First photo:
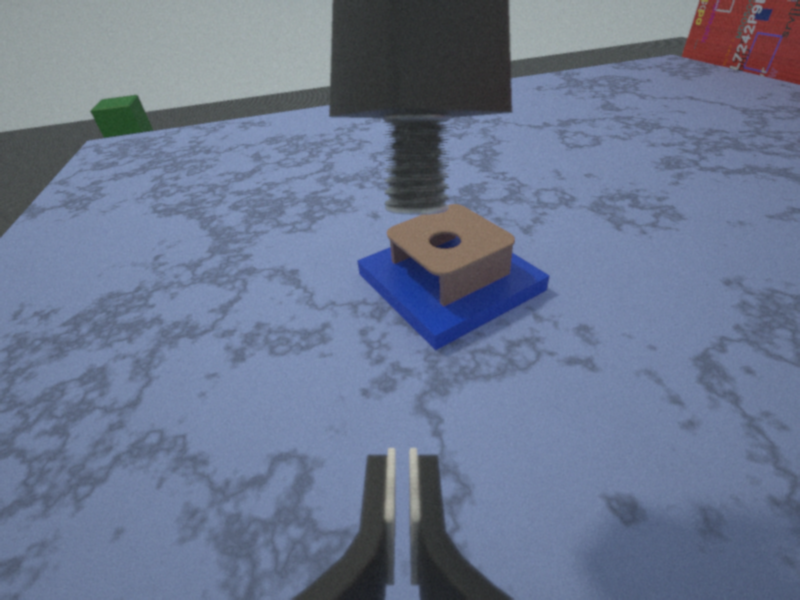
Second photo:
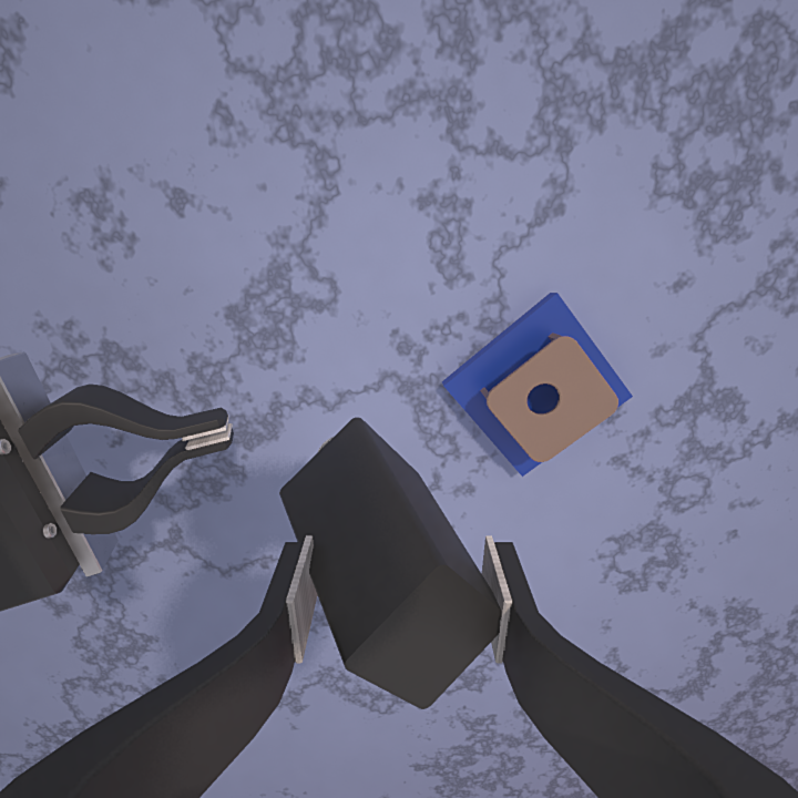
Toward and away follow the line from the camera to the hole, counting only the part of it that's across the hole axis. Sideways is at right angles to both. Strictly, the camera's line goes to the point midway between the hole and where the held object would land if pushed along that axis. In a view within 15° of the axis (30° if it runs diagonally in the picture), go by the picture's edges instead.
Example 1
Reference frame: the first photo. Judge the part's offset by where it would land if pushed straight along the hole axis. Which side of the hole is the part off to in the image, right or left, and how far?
Left, 9.2 mm

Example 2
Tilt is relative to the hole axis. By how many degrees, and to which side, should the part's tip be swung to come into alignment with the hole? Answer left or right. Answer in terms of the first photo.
2 degrees, right

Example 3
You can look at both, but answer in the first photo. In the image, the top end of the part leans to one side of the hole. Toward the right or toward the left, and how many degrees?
Toward the right, 2°

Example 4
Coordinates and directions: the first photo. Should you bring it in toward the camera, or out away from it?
Out away from it

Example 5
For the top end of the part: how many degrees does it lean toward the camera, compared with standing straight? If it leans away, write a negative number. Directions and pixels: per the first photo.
-20°

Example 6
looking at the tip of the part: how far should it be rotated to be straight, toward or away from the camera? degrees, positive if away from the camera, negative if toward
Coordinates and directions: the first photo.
+20°
